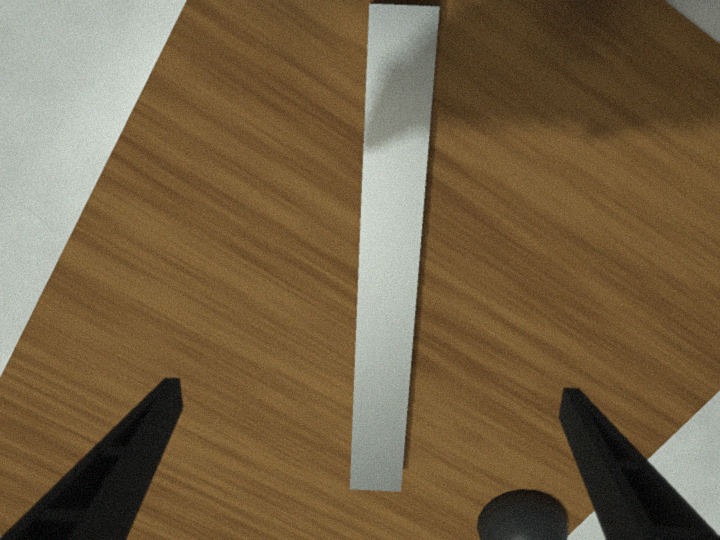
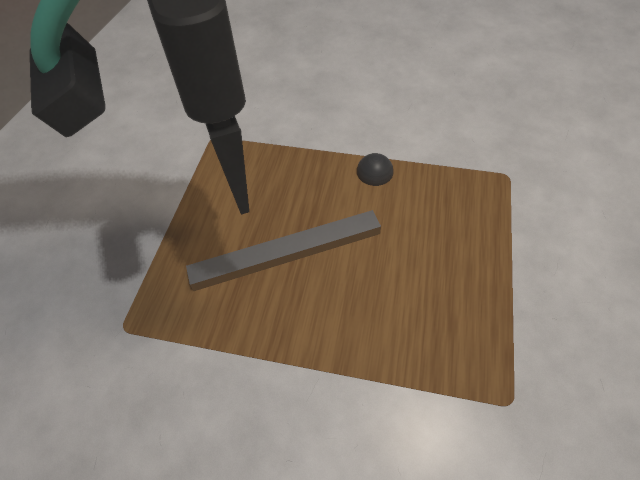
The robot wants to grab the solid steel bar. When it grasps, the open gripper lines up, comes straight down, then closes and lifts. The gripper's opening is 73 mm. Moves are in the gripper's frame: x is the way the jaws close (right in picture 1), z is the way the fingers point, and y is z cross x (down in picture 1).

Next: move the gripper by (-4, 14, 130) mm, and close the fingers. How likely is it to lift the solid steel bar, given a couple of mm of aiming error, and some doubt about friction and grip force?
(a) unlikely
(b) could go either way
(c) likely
b
